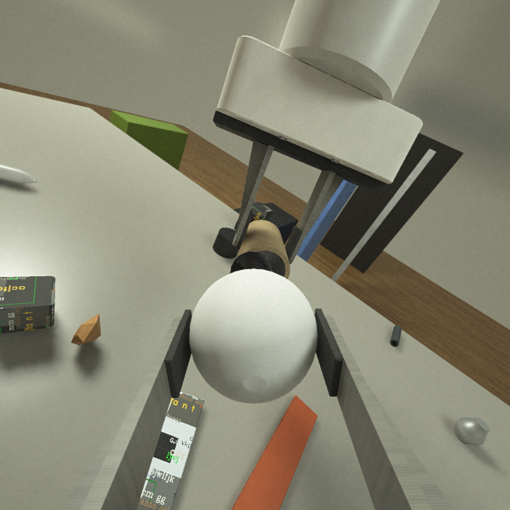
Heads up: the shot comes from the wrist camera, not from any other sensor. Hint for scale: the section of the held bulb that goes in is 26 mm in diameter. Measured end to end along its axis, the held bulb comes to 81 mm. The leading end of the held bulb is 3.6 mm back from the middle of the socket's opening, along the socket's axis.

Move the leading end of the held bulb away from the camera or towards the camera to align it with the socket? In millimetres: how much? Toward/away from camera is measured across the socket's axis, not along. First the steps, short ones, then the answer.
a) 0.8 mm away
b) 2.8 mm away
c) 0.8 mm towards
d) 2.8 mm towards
Leading end at (251, 270), socket at (263, 270)
Gap along the axis ≈ 3.6 mm
Pushed straight in, it lands at (251, 267)
Its miss has a component of 3.9 px towards the camera
Scale that way ≈ 1.41 px/mm
Offset = 3.9 / 1.41 = 2.8 mm
Answer: b
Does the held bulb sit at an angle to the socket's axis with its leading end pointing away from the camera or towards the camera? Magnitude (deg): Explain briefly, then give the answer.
If it were straight, the held bulb would be seen about 29° from end-on
It's seen about 26° from end-on
Its rear end leans 29 - 26 = 3° towards the camera, so its leading end points away from the camera
Answer: 3° away
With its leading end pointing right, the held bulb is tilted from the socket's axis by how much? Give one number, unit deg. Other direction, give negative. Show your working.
Leading end at (251, 270)
50 mm back along its center line: (253, 321)
If it were straight, that would be at (252, 326)
The difference has a component of 1.3 px right
At about 2.33 px/mm, that's 1.3 / 2.33 = 0.6 mm
Its rear end leans asin(0.6 / 50) = 1° that way, so its leading end points left
Answer: -1
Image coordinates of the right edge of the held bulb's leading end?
(271, 269)
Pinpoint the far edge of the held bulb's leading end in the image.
(252, 286)
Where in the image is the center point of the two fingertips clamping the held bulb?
(253, 325)
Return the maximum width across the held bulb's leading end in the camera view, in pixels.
39
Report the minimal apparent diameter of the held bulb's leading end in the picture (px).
35
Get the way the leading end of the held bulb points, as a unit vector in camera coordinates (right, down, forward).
[-0.01, -0.38, 0.93]
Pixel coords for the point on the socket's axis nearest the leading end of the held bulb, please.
(263, 273)
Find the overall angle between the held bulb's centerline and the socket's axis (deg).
3
